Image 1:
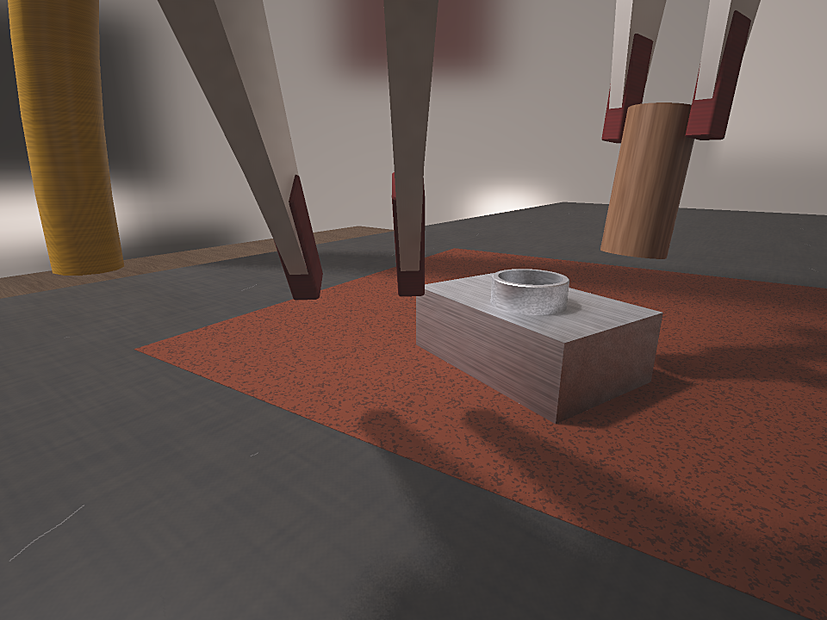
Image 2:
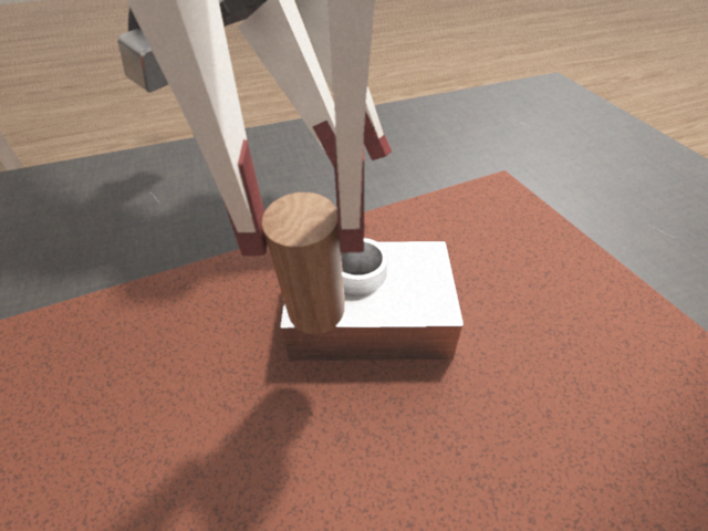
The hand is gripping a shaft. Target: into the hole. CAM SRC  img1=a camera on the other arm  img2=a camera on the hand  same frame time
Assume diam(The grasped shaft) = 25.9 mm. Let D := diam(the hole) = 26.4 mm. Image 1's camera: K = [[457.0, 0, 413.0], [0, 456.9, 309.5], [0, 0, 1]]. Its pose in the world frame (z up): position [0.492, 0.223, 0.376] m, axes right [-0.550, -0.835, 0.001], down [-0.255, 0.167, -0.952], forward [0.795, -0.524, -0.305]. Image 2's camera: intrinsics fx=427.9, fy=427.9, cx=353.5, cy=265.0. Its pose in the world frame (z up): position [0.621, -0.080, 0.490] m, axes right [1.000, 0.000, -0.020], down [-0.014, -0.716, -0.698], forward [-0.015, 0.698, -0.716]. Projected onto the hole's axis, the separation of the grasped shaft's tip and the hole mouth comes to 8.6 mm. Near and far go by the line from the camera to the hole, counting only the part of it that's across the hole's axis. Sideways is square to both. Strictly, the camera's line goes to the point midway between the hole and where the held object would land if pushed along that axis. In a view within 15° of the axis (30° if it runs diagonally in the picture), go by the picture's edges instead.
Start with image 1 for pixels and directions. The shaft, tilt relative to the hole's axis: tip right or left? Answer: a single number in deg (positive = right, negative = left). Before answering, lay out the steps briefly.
Tip at [632, 253]
50 mm back along its center line: [659, 128]
If it were straight, that would be at [651, 127]
The difference has a component of 9.3 px right
At about 2.83 px/mm, that's 9.3 / 2.83 = 3.3 mm
Its top leans asin(3.3 / 50) = 4° that way, so its tip points left
Answer: -4
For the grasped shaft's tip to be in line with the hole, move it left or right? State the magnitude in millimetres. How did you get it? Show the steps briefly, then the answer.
Tip at [632, 253], hole at [530, 276]
Gap along the axis ≈ 8.6 mm
Pushed straight in, it lands at [629, 273]
Its miss has a component of 98.5 px right
Scale that way ≈ 2.51 px/mm
Offset = 98.5 / 2.51 = 39.2 mm
Answer: 39.2 mm left
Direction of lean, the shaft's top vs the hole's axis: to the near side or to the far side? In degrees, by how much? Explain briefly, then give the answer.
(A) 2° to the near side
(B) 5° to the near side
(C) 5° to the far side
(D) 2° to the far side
If it were straight, the shaft would be seen about 80° from end-on
It's seen about 85° from end-on
Its top leans 85 - 80 = 5° to the far side, so its tip points to the near side
Answer: C
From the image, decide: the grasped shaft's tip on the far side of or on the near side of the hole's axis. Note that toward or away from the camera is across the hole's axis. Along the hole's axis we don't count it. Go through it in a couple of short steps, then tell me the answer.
Image 1: tip at [632, 253], hole at [530, 276]
Image 2: tip at [316, 308], hole at [358, 257]
Let g be the gap along the axis, d the offset away from image 1's camera, and s the offset to the right in image 1
s ≈ 39.3 mm
In image 1 it looks 12.4 mm out along the axis: 0.97 g + 0.23 d - 0.02 s = 12.4
In image 2 it looks -22.4 mm out along the axis: 0.71 g - 0.57 d - 0.41 s = -22.4
Solving: g = 8.5 mm, d = 21.6 mm
Answer: Far side
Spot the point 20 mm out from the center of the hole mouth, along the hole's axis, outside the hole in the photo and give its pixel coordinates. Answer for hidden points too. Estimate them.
[534, 228]
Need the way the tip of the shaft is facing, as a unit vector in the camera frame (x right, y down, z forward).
[-0.09, 0.96, 0.26]
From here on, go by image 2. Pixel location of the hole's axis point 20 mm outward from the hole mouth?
[358, 228]
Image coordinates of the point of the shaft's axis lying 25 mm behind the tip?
[310, 274]
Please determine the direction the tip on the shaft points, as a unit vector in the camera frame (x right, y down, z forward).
[0.03, 0.62, 0.78]
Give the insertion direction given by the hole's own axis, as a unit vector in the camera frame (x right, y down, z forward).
[0.02, 0.70, 0.72]
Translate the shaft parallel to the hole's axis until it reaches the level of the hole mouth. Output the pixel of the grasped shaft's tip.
[317, 320]
